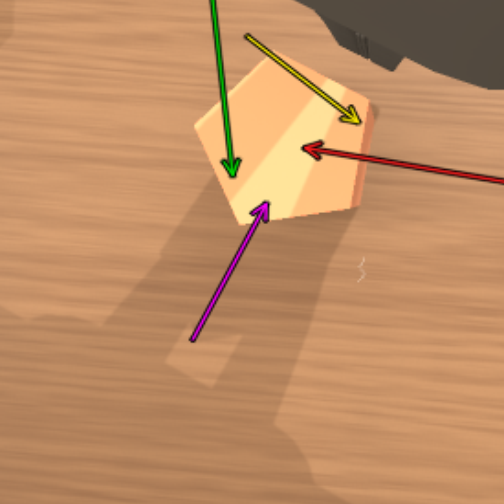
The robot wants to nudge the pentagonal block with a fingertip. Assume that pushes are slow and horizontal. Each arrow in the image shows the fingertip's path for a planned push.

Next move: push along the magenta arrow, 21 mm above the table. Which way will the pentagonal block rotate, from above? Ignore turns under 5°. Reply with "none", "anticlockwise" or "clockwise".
none
